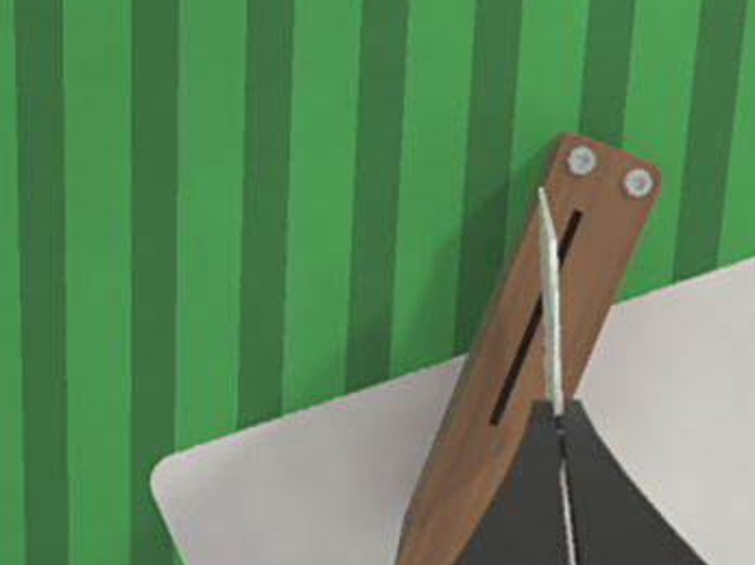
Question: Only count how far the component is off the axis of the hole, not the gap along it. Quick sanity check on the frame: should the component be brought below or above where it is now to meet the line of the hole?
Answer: Below
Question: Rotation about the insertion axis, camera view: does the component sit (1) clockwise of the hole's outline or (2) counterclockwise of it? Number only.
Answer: 2
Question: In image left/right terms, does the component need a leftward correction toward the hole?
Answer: Yes
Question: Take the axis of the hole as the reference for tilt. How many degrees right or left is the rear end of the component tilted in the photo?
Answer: 2° left.
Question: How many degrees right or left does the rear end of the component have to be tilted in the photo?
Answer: 2° right.
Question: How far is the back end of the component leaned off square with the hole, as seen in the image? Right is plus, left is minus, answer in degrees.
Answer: -2°
